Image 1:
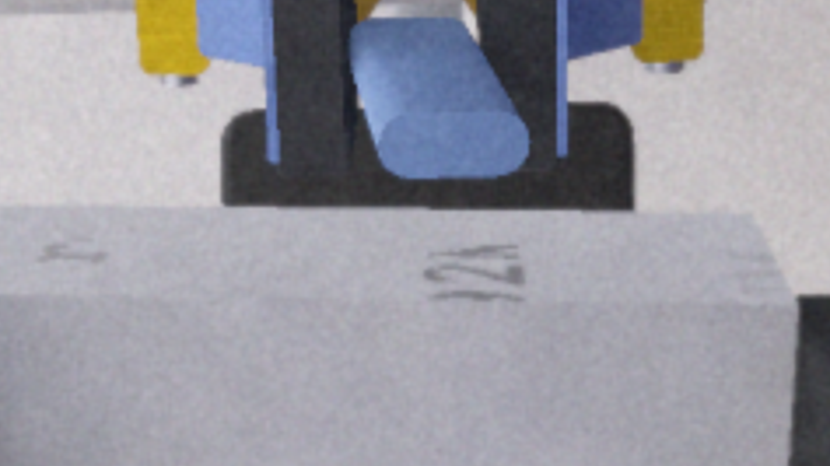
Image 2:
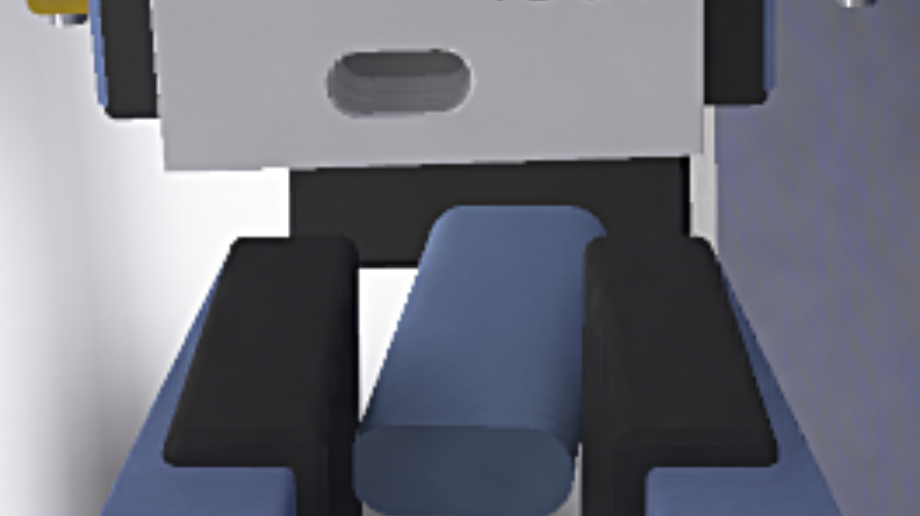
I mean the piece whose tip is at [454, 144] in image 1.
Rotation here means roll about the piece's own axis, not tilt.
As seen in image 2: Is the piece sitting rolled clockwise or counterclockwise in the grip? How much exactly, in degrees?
Counterclockwise, 2°

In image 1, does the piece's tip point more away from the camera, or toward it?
Toward

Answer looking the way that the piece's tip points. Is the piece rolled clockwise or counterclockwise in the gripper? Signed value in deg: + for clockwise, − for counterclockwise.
-2
